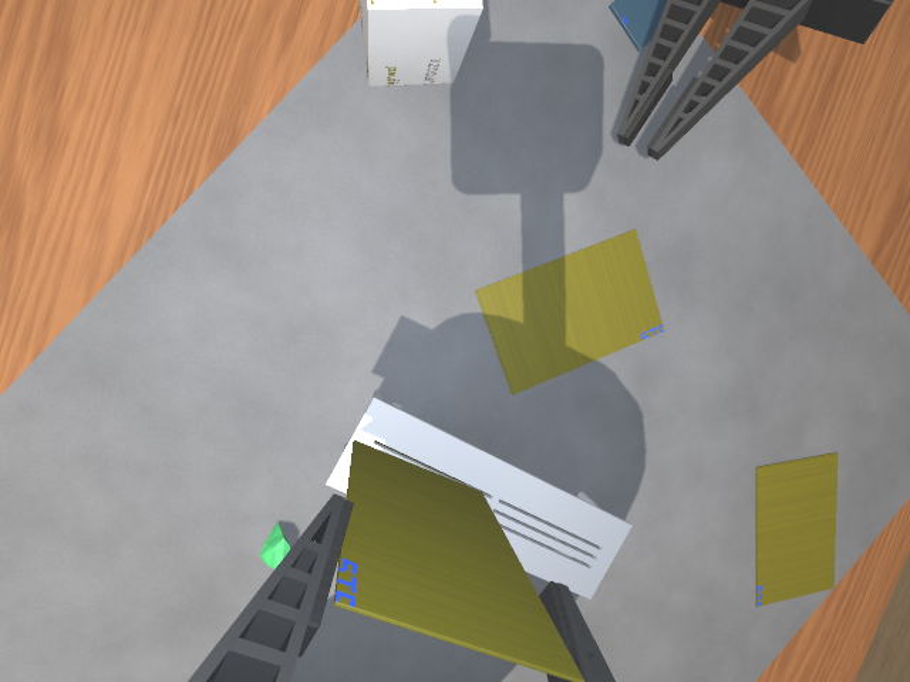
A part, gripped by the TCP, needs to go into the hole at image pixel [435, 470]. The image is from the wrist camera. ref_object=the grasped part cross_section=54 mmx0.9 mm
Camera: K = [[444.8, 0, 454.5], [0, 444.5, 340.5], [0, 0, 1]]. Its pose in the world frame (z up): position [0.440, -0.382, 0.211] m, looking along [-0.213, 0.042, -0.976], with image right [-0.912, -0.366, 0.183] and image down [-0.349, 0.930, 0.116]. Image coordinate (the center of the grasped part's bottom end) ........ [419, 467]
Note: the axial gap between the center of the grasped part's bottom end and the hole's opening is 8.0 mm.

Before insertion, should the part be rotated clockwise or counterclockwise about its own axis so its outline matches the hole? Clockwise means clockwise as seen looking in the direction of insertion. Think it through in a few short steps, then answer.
Across its leading end, its midline runs from [357, 442] to [478, 491]
Matched to the hole, that would run from [358, 438] to [477, 494]
So it's rolled about 3° counterclockwise
So: Clockwise

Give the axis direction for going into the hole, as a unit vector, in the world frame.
[0.00, 0.00, -1.00]

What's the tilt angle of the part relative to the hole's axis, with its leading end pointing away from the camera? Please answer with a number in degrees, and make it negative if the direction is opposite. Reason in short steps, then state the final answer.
If it were straight, the part would be seen about 23° from end-on
It's seen about 23° from end-on
Its tail end leans 23 - 23 = 0°
So: 0

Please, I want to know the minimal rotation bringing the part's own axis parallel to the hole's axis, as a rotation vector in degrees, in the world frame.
[0, 0, 0]

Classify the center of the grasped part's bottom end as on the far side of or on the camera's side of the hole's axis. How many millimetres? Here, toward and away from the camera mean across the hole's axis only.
Camera's side, 6.8 mm

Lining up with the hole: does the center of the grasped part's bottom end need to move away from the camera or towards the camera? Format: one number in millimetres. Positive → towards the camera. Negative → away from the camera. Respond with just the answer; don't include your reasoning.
-6.8

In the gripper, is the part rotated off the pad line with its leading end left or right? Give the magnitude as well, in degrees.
Left, 2°

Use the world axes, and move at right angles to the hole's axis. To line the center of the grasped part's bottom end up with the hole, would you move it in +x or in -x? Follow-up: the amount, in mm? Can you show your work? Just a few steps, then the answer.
Move right ≈ 5.3 mm, along [-0.79, -0.61, 0.00]
Move away from the camera ≈ 6.8 mm, along [-0.61, 0.79, 0.00]
x: 5.3 × -0.79 + 6.8 × -0.61 = -8.3 mm
So: -x, 8.3 mm

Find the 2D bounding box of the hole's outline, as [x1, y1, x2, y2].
[375, 441, 491, 498]

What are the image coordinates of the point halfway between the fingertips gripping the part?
[448, 554]

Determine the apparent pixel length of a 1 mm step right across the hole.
2.5

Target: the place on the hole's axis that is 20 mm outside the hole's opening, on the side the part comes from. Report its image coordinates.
[443, 493]

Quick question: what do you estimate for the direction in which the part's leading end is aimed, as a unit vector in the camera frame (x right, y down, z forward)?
[-0.18, -0.12, 0.98]

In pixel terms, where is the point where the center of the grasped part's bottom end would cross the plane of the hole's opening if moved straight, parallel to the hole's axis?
[417, 459]

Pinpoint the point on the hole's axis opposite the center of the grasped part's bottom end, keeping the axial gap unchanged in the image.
[438, 478]
